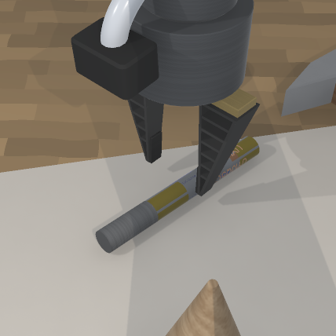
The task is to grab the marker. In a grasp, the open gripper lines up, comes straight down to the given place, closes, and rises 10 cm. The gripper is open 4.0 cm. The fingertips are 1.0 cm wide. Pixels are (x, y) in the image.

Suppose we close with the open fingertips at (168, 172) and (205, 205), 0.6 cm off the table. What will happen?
It's held firmly, and lifts cleanly.
